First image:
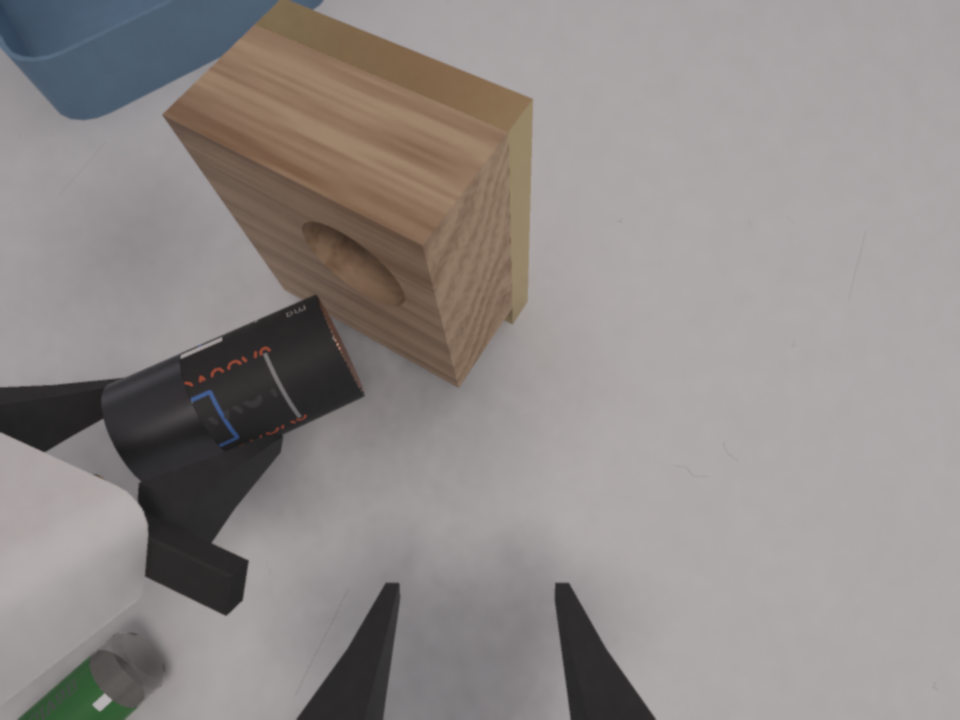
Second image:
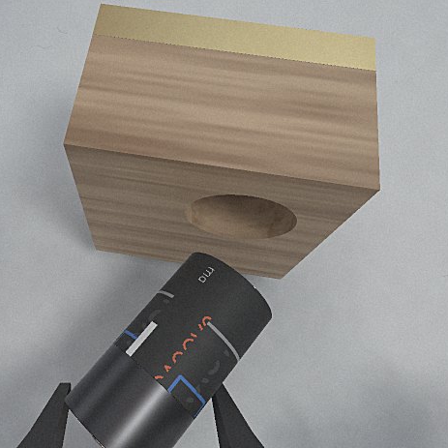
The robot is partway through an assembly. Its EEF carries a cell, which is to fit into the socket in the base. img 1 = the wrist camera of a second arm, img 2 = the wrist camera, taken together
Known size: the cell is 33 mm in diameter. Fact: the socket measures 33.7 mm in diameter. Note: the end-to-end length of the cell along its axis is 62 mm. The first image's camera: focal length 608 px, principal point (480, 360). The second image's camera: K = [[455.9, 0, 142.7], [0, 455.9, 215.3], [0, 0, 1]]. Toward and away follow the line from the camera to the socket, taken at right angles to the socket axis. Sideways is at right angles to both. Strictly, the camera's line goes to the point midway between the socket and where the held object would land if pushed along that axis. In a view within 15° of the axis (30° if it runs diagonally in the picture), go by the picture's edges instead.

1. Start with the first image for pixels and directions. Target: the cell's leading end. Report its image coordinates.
(341, 345)

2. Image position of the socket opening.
(353, 266)

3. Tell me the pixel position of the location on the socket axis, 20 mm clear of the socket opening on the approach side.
(308, 322)

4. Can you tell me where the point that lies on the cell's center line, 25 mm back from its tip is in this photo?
(260, 382)

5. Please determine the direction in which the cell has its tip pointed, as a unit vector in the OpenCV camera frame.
[0.90, -0.42, 0.14]

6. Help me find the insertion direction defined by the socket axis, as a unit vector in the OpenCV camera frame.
[0.52, -0.79, 0.31]

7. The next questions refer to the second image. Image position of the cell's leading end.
(229, 286)

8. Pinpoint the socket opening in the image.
(239, 219)

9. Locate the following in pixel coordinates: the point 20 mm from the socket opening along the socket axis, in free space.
(233, 281)

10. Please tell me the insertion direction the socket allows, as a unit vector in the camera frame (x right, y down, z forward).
[0.16, -0.91, 0.38]

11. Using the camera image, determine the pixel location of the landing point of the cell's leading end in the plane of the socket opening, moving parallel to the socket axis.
(234, 240)

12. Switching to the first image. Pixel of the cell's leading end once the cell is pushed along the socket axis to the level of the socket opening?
(374, 302)

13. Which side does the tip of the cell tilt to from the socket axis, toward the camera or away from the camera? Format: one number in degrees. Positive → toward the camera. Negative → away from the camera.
16.1

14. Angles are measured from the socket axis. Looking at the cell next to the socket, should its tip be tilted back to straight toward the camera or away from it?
Its tip should be tilted back away from the camera.

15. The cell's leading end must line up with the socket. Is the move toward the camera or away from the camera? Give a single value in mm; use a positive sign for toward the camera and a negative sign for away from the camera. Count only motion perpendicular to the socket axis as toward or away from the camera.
15.4

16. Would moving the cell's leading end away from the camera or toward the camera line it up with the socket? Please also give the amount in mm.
toward, 15.4 mm

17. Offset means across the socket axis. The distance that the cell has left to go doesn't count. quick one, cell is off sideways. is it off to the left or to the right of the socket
to the right
